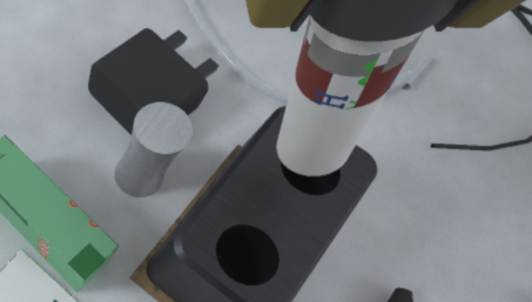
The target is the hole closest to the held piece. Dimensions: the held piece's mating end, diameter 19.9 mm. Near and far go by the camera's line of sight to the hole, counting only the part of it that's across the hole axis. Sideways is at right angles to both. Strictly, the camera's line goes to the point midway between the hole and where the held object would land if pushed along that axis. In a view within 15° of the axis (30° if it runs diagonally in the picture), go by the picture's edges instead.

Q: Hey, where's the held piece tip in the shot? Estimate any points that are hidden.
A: (311, 148)
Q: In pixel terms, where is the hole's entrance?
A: (310, 168)
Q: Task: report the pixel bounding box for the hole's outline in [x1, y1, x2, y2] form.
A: [280, 142, 340, 195]
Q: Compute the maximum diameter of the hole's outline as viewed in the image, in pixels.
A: 63
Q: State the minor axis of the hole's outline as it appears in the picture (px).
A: 49
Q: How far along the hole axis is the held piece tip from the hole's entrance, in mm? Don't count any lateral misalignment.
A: 17.0 mm
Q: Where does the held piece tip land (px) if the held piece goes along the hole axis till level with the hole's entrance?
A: (283, 170)
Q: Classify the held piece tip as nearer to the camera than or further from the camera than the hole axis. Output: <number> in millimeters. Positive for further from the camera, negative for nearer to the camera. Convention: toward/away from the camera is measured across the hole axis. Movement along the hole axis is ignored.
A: -8.3
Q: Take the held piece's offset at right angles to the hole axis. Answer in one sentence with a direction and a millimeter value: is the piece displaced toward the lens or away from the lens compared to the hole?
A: It is displaced 8.3 mm toward the lens.
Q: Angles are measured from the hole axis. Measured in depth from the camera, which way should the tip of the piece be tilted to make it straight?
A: Toward the camera
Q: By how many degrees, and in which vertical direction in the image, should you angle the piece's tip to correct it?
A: 13° up
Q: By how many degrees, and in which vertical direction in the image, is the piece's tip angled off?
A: 13° down
